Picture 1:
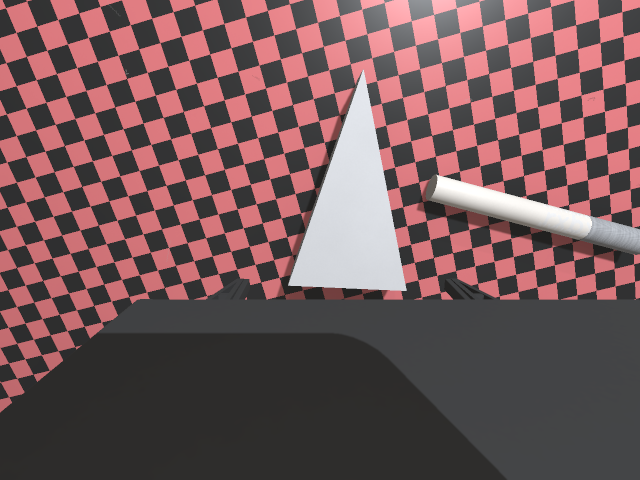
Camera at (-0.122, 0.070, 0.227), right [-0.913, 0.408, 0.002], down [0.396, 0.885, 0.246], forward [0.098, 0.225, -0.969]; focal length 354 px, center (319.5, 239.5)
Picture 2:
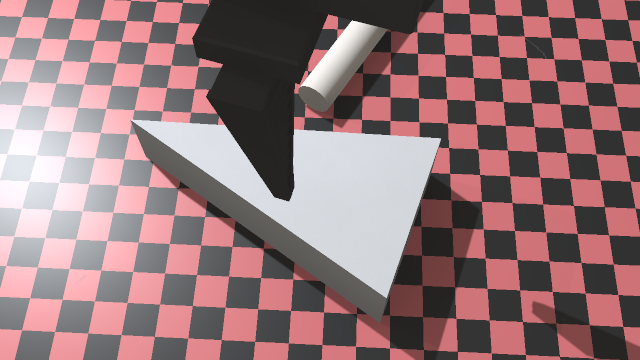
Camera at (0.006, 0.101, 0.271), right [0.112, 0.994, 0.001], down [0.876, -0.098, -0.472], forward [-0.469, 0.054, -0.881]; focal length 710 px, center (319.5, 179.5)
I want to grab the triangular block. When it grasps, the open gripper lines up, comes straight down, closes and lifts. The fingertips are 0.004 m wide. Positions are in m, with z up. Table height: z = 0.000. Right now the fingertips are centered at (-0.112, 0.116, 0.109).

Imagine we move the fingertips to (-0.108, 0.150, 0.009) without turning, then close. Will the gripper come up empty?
Yes.

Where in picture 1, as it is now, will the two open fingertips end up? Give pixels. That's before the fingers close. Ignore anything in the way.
(296, 274) and (402, 275)
